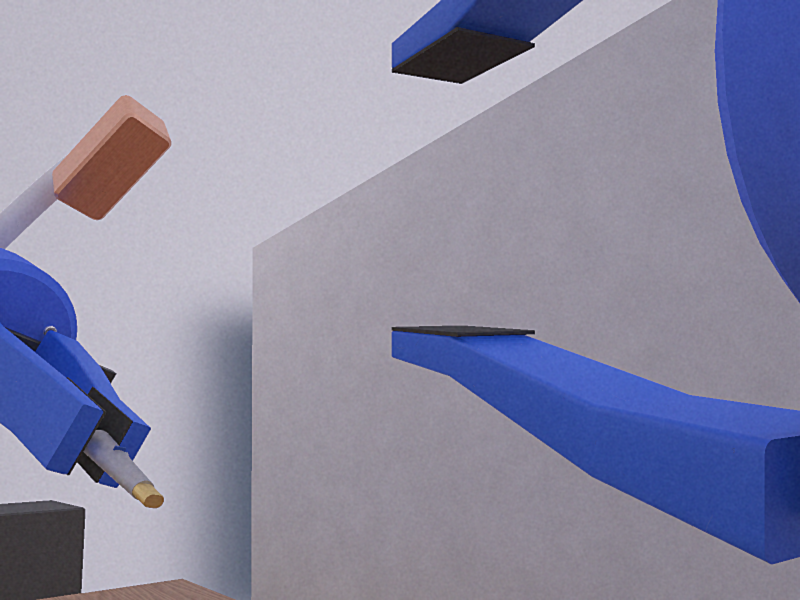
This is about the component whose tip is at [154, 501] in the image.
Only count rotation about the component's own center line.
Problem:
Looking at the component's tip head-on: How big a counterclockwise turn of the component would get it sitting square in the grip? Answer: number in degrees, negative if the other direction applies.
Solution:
-6

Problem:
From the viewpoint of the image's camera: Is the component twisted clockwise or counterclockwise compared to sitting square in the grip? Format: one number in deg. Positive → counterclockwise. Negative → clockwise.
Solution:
6

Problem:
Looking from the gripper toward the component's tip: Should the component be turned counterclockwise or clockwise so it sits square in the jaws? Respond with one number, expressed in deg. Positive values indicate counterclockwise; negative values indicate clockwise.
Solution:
6

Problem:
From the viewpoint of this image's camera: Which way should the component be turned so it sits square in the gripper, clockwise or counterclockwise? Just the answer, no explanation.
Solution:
clockwise
